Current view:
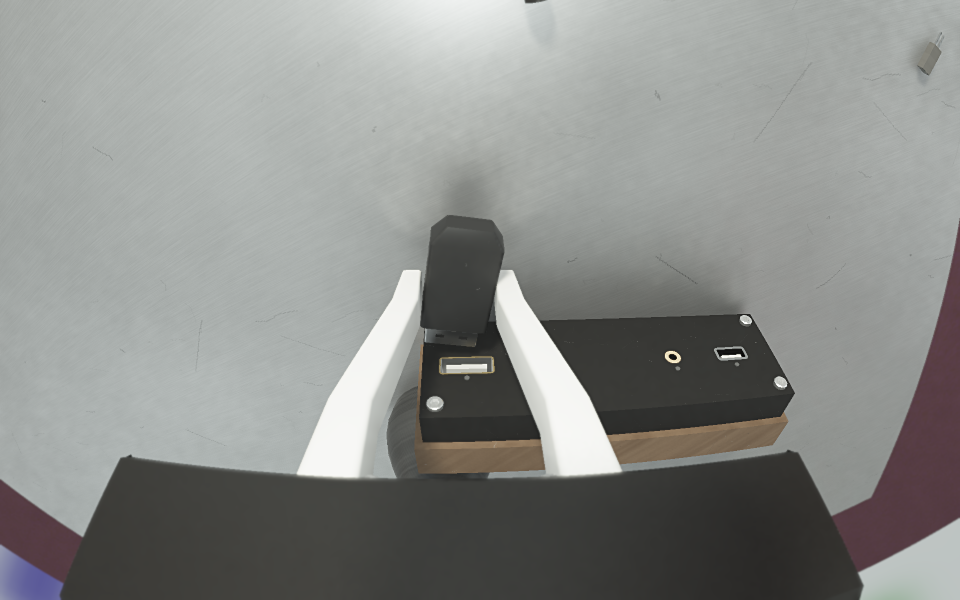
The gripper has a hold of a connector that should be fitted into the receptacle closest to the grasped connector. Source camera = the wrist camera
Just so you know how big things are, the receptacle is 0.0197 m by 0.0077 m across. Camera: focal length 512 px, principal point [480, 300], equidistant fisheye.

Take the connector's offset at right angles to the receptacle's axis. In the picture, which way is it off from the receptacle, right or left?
left
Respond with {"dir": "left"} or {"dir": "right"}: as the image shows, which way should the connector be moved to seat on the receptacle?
{"dir": "right"}
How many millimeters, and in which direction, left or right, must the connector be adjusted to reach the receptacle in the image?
5.9 mm, right
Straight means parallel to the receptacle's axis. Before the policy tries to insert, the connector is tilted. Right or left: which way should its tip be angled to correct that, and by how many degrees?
Right, 9 degrees
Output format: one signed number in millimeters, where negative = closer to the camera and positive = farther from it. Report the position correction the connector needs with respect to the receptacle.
-6.0
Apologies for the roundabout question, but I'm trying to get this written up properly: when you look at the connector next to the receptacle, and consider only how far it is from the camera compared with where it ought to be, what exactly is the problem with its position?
It's too far from the camera
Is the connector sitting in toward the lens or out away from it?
out
